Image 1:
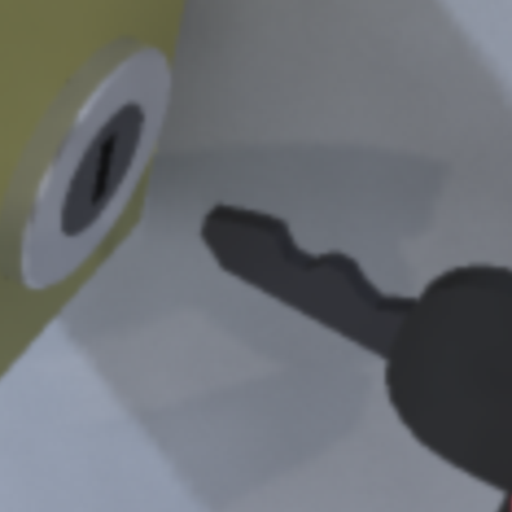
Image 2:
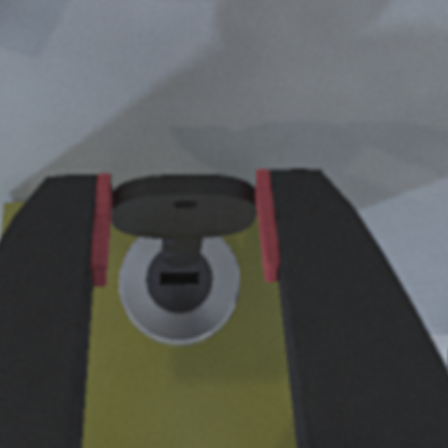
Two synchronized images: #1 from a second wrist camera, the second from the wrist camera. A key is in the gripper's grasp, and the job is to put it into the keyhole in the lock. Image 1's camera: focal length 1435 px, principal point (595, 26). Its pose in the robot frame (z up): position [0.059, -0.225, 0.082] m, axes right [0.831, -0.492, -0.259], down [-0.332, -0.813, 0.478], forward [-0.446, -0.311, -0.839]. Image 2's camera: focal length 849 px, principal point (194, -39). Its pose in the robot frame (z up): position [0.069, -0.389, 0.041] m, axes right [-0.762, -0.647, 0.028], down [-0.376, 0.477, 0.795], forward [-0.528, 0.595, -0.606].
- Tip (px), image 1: (208, 218)
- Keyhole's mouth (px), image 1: (103, 169)
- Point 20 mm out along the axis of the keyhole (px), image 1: (297, 257)
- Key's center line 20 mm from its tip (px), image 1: (396, 322)
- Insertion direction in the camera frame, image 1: [-0.91, -0.40, 0.05]
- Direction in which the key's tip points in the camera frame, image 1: [-0.88, -0.46, 0.08]
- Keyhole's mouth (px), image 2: (179, 278)
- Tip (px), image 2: (178, 261)
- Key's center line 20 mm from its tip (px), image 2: (181, 230)
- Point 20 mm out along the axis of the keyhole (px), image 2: (177, 244)
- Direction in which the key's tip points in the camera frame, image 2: [-0.04, 0.56, 0.83]
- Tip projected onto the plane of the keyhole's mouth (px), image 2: (179, 279)
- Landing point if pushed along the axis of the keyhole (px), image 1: (102, 170)
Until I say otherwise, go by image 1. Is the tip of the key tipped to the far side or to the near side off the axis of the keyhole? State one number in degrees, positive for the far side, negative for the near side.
1
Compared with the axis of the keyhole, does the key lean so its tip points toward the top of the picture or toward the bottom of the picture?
Up
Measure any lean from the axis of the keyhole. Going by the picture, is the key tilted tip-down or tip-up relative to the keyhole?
tip-up
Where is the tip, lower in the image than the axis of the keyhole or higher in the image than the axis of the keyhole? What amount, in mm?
0.1 mm lower
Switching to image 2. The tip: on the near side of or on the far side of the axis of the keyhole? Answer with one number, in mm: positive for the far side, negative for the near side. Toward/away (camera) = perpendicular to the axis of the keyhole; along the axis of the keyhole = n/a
-0.2
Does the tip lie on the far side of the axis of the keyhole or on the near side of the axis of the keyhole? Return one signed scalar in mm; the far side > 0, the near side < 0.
-0.2
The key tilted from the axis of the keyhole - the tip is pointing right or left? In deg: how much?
2° left
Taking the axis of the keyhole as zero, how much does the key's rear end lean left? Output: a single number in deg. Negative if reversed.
-2
